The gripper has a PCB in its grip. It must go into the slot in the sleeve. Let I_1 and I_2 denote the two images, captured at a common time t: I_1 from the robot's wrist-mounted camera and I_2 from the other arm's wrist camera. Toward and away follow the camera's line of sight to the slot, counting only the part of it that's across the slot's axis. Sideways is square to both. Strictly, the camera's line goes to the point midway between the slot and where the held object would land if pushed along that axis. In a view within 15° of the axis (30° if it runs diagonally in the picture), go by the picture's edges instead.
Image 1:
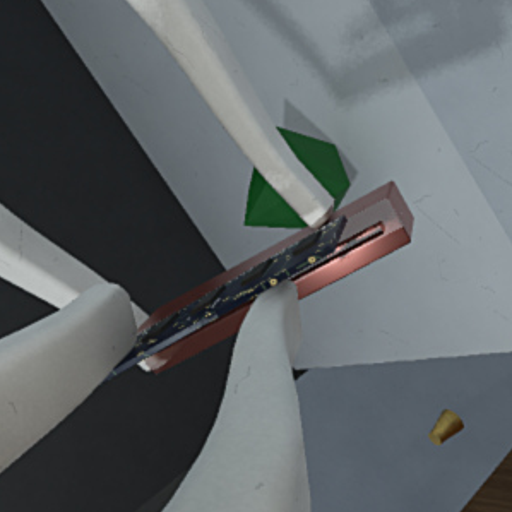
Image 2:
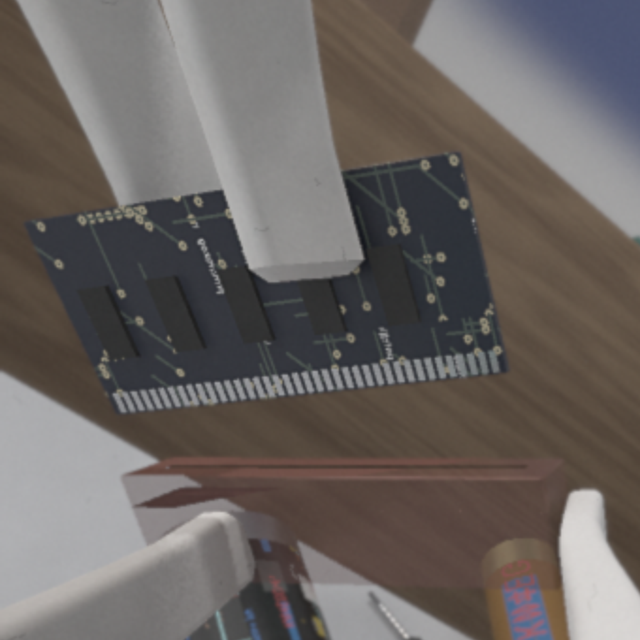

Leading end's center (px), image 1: (217, 291)
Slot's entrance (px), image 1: (262, 292)
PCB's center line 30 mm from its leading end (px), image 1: (179, 332)
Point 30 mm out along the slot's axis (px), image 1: (232, 337)
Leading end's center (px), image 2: (304, 394)
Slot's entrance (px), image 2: (341, 466)
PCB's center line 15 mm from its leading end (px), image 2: (274, 308)
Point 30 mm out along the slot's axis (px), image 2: (303, 313)
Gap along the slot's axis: 17 mm
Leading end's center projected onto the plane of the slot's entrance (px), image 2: (327, 480)
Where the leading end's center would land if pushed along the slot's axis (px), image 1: (235, 270)
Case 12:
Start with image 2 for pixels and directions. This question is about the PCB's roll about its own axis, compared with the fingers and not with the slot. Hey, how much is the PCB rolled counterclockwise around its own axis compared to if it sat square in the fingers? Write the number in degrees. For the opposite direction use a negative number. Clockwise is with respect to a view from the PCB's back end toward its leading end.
28
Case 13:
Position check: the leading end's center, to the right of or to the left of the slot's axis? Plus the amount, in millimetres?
Left, 3 mm
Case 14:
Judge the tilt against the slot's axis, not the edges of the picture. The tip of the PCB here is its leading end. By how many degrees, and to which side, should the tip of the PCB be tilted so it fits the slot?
5° to the left
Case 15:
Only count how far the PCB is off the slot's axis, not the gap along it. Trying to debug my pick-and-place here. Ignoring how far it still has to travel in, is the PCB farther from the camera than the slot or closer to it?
Closer
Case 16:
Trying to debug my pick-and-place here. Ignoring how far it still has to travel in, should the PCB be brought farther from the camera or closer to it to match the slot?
Farther
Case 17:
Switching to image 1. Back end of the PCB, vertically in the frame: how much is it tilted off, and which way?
4°, up
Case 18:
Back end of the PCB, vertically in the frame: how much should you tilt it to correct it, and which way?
4°, down
